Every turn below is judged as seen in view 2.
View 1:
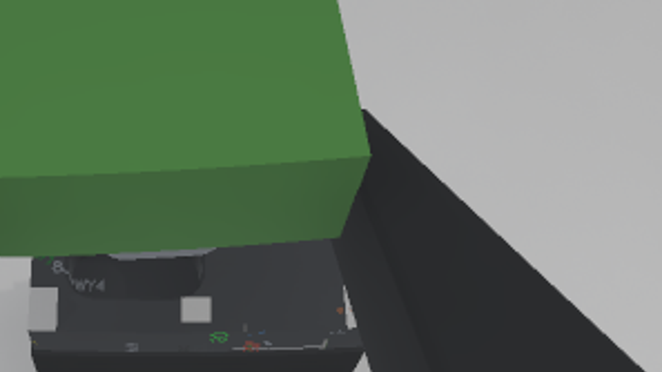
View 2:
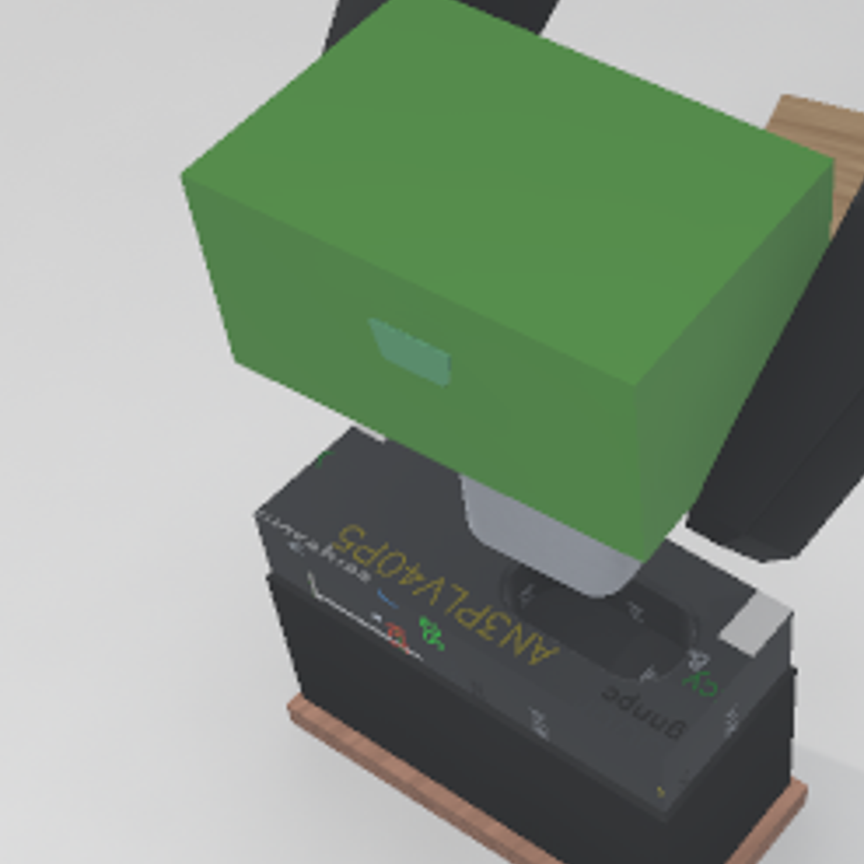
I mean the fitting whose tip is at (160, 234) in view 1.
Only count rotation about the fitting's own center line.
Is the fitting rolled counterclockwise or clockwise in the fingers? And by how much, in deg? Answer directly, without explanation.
counterclockwise, 4°
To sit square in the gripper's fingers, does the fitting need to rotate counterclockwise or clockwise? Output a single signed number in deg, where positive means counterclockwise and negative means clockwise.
-4
